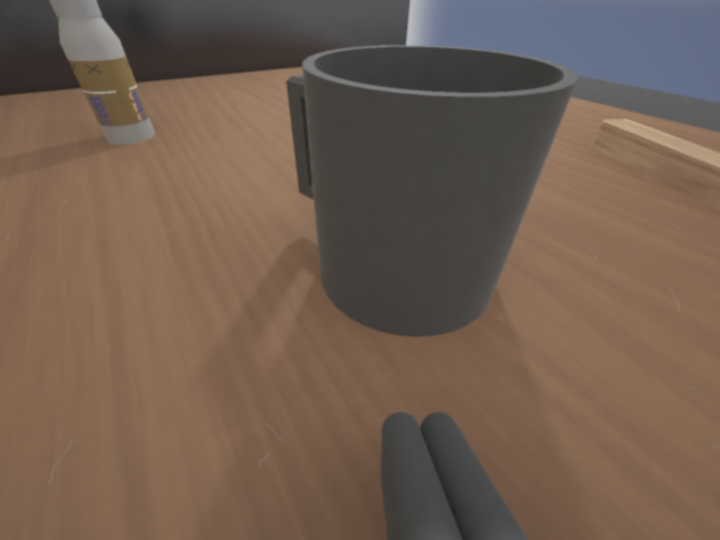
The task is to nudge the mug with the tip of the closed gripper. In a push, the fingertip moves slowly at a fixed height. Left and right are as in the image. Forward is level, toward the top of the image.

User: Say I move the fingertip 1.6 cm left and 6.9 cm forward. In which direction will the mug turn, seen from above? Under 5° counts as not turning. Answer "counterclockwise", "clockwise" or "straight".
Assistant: clockwise

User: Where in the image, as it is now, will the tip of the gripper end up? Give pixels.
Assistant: [358, 280]

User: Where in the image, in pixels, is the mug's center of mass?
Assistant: [403, 198]

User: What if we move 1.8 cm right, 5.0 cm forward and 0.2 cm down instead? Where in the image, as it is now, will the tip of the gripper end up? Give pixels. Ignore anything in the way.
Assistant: [444, 316]
